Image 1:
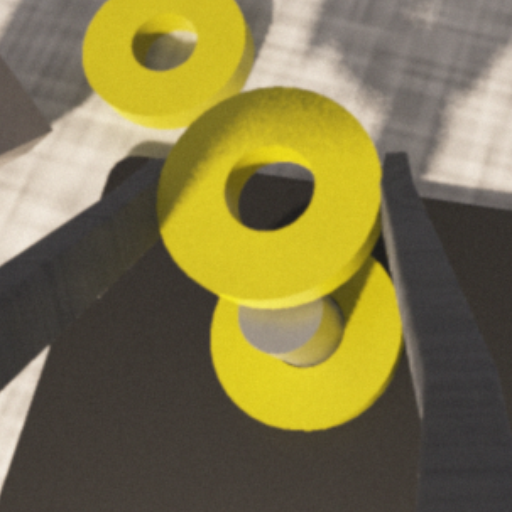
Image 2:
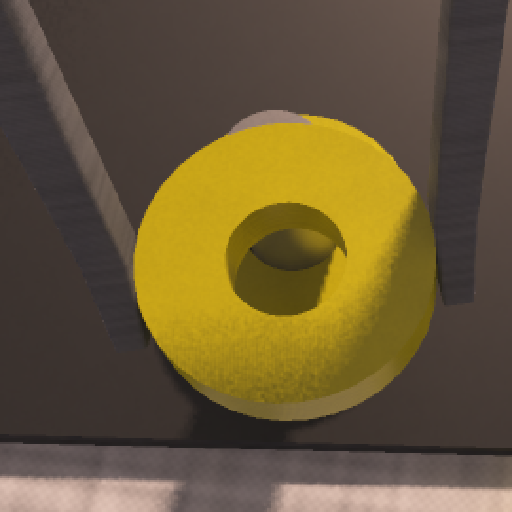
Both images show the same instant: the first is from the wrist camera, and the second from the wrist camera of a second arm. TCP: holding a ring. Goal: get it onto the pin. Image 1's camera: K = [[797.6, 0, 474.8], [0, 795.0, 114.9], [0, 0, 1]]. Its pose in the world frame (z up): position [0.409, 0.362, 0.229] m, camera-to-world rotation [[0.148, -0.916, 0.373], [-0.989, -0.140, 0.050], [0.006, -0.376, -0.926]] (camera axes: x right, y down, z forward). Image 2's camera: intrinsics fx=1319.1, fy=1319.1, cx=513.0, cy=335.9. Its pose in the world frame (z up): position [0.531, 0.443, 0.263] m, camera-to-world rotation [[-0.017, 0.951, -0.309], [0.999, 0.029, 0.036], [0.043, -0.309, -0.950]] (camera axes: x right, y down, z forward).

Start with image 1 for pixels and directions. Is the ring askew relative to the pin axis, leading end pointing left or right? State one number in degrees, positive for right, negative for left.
0
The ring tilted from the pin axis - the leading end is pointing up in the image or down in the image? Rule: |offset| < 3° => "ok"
ok
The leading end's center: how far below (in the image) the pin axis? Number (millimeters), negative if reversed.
-24.7
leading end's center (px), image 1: (280, 201)
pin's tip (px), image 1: (280, 310)
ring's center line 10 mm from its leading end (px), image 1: (271, 189)
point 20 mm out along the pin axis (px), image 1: (258, 295)
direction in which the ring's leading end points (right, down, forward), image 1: [-0.01, 0.38, 0.93]
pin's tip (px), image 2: (273, 157)
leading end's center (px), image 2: (293, 282)
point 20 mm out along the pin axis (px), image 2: (257, 104)
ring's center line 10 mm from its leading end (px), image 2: (286, 261)
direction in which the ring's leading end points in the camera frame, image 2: [-0.04, 0.31, 0.95]
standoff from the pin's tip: 1.7 mm
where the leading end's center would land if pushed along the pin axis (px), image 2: (294, 285)
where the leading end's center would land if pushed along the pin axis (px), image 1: (282, 203)
